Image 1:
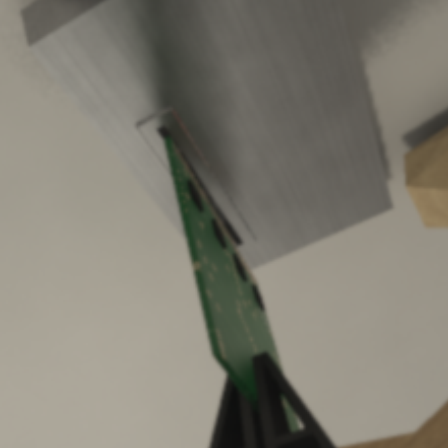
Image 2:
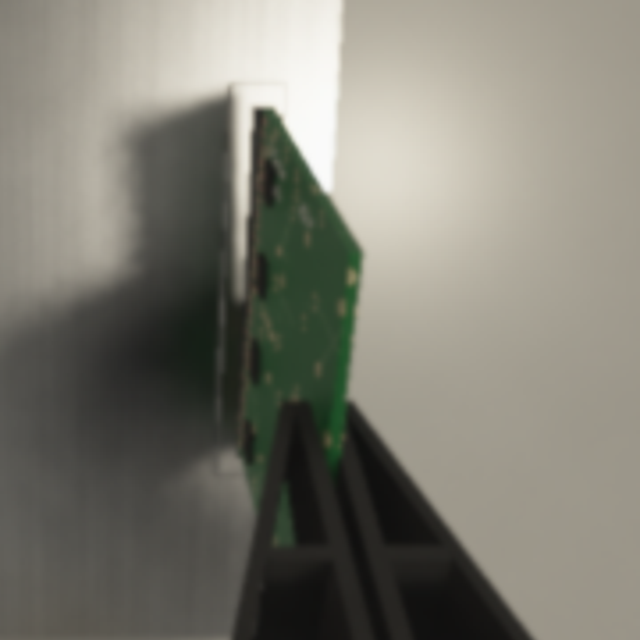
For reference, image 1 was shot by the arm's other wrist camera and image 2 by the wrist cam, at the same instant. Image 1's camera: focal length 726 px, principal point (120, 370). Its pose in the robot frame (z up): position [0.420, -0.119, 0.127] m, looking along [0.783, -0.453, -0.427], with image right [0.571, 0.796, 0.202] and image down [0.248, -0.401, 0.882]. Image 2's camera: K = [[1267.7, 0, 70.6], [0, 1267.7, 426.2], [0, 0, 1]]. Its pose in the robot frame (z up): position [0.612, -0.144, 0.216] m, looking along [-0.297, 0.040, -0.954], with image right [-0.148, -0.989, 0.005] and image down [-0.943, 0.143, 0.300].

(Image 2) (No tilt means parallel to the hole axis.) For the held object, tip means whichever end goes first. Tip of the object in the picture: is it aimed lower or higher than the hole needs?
higher

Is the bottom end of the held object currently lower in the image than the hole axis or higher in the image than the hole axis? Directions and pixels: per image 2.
Higher
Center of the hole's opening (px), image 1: (205, 193)
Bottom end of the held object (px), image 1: (215, 217)
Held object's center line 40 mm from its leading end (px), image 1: (248, 340)
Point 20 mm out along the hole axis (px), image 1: (226, 256)
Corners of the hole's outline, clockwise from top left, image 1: (156, 130), (164, 125), (243, 243), (236, 246)
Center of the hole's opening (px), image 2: (249, 289)
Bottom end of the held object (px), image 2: (255, 288)
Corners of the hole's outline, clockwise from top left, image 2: (250, 107), (264, 107), (248, 456), (236, 456)
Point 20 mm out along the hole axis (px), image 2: (268, 315)
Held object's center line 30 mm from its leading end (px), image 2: (285, 370)
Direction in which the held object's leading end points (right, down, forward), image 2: [-0.01, -0.48, 0.88]
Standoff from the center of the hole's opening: 7 mm
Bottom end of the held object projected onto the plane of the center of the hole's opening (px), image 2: (248, 279)
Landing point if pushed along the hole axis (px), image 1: (208, 196)

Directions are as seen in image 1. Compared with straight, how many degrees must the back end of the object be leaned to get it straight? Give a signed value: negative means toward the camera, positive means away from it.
+11°
